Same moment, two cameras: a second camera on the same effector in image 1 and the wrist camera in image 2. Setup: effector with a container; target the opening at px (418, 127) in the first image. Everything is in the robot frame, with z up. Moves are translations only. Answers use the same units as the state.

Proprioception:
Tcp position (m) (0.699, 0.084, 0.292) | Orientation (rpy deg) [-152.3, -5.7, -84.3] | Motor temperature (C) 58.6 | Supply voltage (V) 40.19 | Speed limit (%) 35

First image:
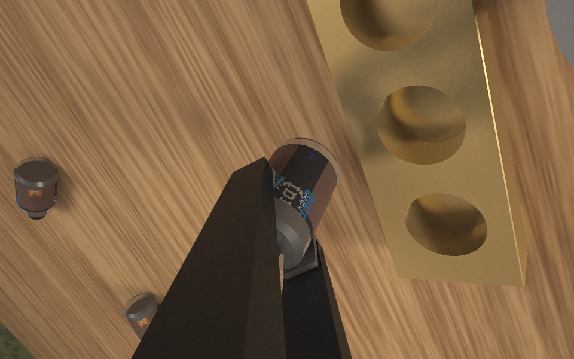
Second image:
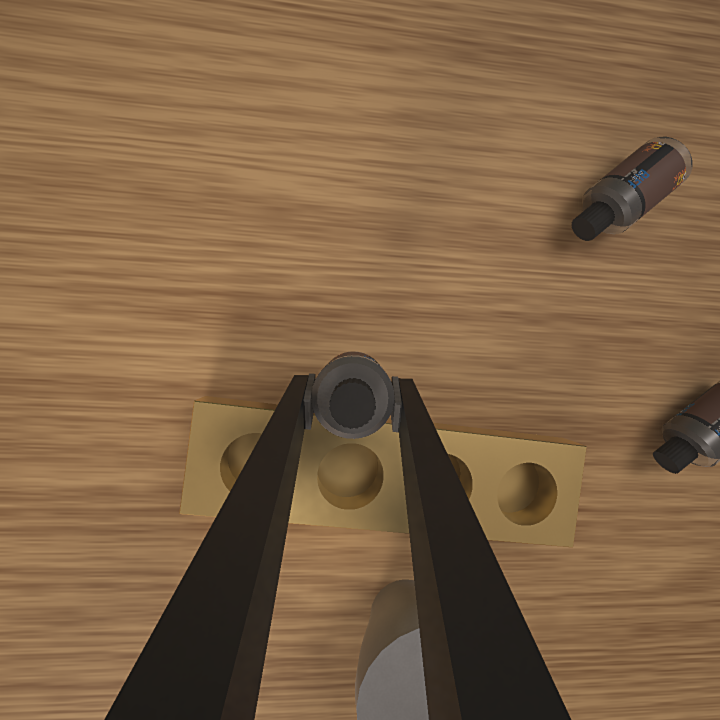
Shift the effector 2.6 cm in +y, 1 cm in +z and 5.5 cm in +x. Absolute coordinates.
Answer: (0.754, 0.110, 0.302)
